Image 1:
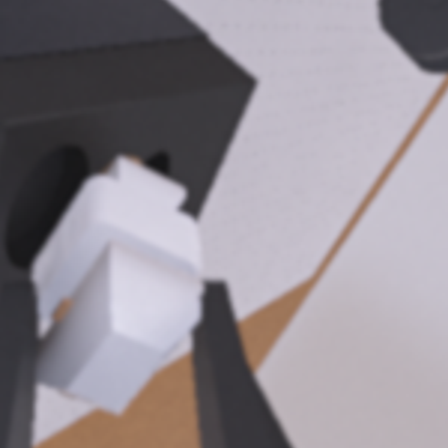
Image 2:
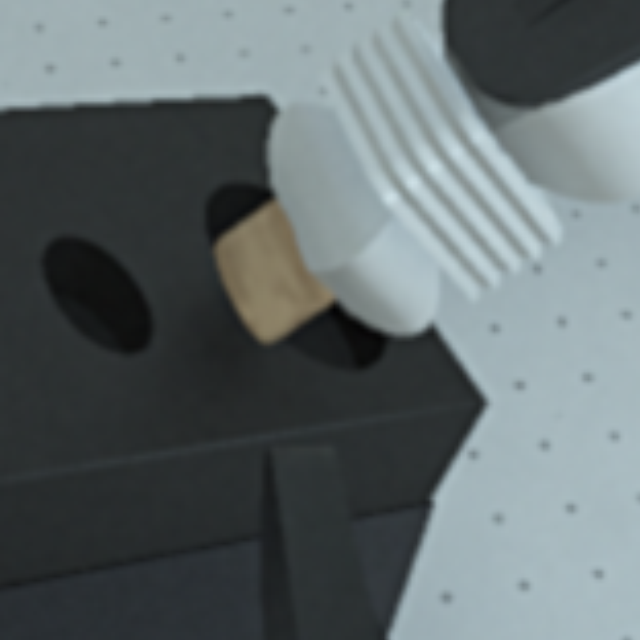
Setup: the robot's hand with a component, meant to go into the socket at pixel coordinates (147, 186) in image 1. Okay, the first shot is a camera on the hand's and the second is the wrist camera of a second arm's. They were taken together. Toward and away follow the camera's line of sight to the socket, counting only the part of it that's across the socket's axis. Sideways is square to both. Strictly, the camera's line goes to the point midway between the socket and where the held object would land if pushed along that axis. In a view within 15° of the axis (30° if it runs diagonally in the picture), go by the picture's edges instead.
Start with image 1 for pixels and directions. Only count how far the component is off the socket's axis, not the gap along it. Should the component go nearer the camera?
No
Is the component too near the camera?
Yes
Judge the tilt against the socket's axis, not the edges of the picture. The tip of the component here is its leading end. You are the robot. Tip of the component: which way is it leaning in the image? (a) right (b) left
a
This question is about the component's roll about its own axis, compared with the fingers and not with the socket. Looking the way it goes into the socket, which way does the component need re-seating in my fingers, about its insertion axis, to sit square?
Counterclockwise
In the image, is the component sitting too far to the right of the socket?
No
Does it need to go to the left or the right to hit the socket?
right
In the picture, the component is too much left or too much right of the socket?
Too much left
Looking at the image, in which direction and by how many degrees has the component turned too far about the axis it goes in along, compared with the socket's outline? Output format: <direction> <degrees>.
clockwise 17
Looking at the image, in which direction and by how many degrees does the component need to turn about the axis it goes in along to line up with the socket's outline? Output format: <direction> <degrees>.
counterclockwise 17
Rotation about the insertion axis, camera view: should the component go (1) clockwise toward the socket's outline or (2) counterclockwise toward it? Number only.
2
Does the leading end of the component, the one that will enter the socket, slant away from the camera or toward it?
away
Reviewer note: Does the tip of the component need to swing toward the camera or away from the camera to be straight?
The tip needs to swing 32° toward the camera.
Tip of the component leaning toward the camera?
No
